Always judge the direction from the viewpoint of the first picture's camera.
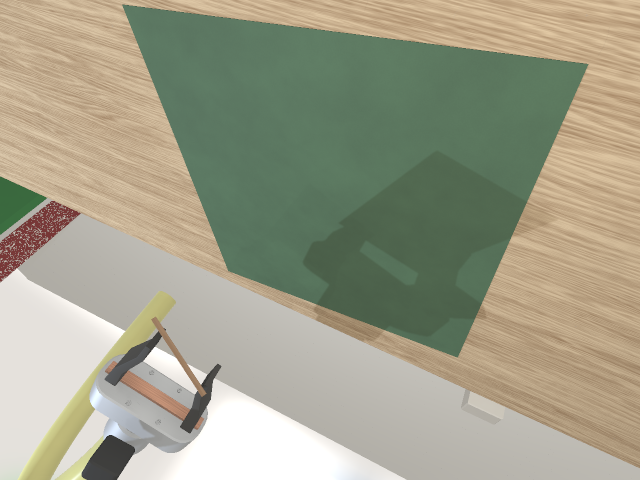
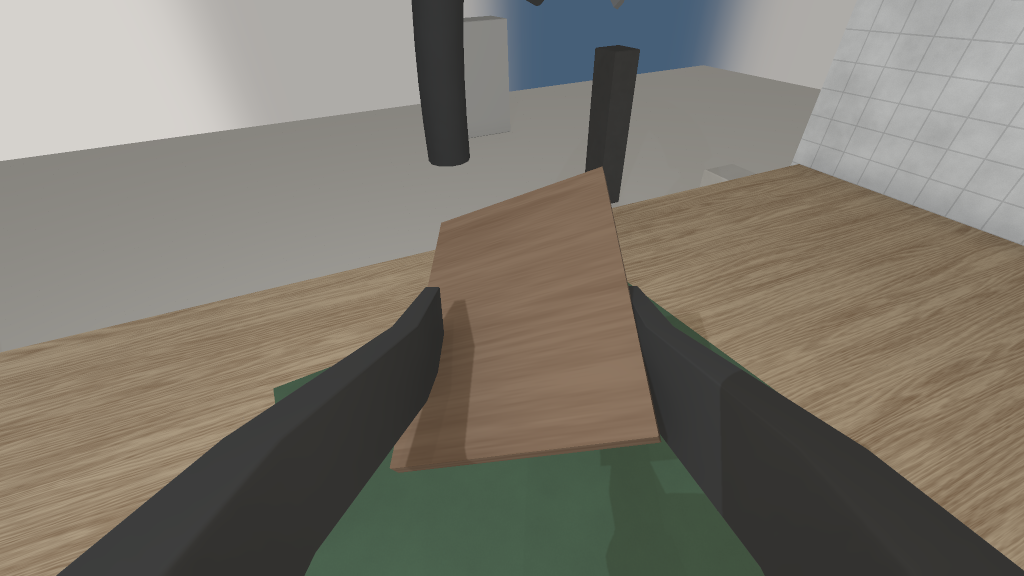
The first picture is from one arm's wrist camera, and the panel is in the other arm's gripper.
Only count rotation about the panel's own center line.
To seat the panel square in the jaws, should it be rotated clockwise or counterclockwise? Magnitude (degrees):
Counterclockwise, 21 degrees
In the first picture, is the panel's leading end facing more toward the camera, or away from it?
Toward
